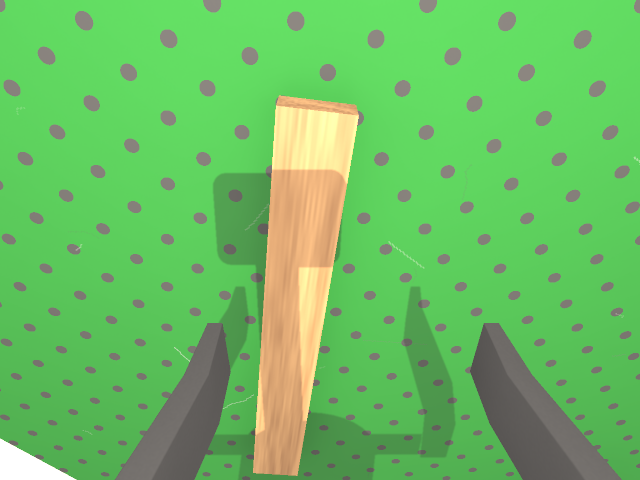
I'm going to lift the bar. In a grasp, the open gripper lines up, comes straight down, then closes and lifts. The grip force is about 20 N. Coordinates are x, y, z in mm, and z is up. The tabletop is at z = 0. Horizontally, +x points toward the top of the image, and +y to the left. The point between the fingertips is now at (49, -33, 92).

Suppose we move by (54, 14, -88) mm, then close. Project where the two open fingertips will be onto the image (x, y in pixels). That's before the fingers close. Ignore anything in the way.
(215, 95) and (401, 95)

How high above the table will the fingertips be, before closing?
4 mm

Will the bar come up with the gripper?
Yes.
